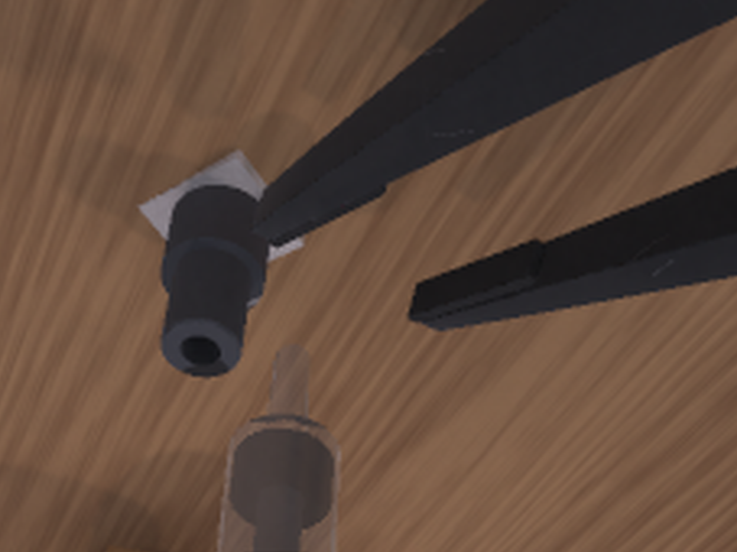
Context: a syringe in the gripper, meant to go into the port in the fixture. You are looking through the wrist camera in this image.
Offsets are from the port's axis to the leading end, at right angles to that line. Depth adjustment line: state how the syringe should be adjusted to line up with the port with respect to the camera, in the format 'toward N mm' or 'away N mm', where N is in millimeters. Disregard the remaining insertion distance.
away 13 mm
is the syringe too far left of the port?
no
